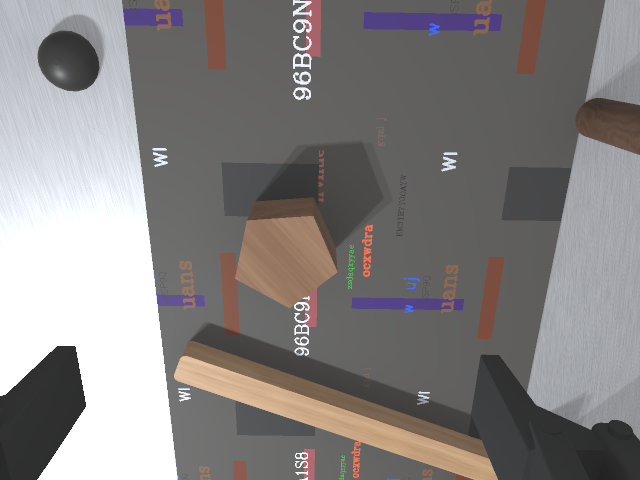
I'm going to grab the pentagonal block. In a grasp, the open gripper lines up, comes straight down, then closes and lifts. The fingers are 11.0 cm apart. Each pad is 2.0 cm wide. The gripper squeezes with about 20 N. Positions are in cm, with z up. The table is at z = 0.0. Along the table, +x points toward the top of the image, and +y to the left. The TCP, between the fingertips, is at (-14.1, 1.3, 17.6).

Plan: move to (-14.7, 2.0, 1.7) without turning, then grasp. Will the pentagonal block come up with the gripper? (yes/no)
yes

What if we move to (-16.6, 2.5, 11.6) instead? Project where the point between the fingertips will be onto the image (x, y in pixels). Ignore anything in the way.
(262, 339)

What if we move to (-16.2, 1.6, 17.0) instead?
(271, 425)

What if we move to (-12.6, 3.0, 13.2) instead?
(239, 266)

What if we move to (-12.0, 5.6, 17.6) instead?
(112, 316)
